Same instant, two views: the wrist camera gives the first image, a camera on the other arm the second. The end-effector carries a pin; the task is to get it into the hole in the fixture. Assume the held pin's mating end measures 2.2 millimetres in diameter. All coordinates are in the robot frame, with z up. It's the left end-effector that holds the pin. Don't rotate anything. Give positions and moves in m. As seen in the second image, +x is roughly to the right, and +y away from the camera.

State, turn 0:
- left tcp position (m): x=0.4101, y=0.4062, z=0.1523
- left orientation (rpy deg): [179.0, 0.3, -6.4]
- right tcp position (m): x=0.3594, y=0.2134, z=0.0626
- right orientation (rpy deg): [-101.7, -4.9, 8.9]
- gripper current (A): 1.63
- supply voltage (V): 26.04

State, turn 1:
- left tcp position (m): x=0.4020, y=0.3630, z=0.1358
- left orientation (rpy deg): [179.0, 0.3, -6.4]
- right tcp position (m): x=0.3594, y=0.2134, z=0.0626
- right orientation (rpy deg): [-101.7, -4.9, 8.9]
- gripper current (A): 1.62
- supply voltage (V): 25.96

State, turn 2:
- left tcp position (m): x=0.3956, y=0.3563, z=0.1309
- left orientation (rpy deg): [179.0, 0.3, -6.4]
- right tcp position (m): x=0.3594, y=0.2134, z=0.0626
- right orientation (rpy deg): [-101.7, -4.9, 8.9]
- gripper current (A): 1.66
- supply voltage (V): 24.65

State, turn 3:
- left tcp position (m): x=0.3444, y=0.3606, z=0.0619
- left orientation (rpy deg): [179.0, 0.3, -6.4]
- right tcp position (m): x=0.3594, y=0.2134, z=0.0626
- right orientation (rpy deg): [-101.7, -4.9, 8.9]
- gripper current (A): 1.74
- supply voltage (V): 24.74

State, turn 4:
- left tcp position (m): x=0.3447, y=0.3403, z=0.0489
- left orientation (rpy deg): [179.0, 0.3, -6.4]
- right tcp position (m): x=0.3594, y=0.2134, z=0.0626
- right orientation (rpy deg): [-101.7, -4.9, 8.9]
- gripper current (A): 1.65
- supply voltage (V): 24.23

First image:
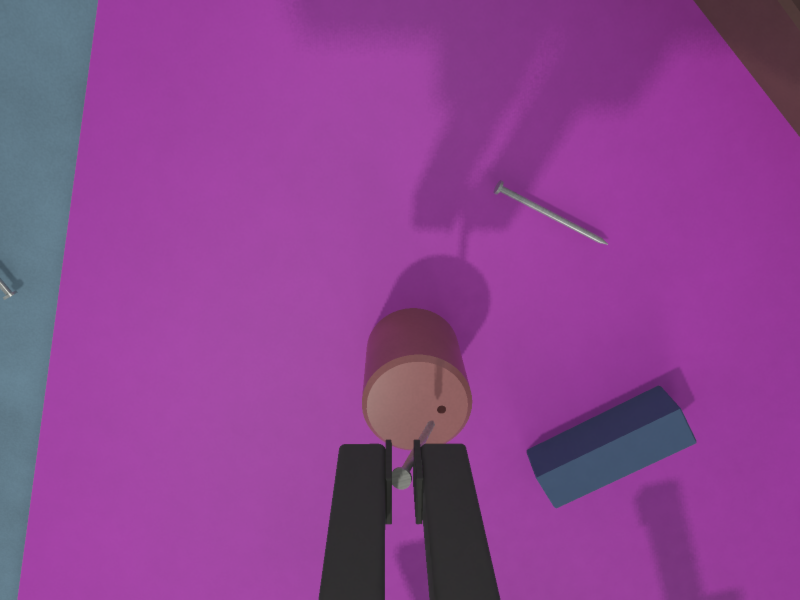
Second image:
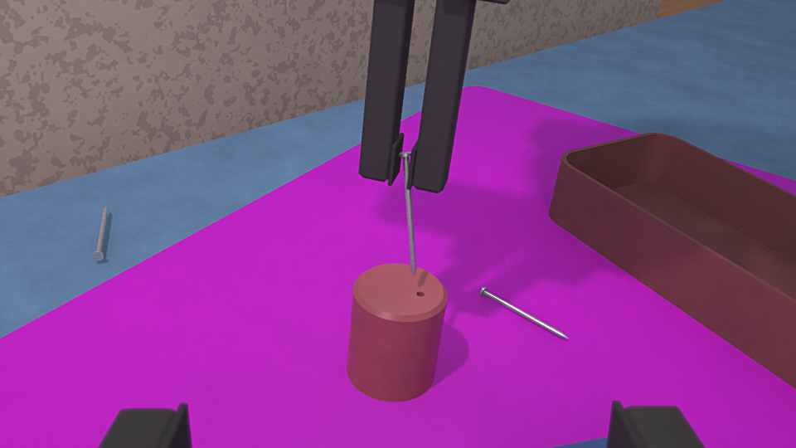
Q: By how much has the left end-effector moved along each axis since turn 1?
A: x=-0.0573, y=-0.0227, z=-0.0869

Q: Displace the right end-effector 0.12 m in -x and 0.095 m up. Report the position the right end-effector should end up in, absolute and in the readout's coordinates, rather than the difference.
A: x=0.2394, y=0.2134, z=0.1576
